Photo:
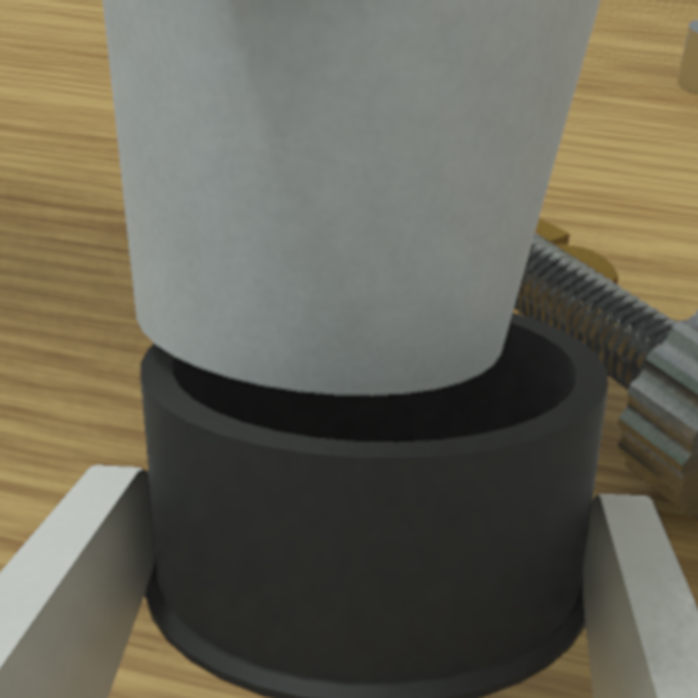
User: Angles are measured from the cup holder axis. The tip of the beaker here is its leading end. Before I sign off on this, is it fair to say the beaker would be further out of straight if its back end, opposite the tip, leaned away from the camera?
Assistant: No

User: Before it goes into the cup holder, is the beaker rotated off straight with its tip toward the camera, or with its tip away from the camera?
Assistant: It's rotated with its tip away from the camera.

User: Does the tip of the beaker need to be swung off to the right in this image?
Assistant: Yes.

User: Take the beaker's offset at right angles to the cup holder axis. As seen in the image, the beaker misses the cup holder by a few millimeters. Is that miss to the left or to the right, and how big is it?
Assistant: To the left, 5.4 mm

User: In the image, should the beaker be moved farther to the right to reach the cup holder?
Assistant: Yes

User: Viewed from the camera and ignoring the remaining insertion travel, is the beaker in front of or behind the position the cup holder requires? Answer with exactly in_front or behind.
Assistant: behind

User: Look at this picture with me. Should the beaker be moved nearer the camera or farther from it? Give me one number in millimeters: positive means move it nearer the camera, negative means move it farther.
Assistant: +5.9 mm
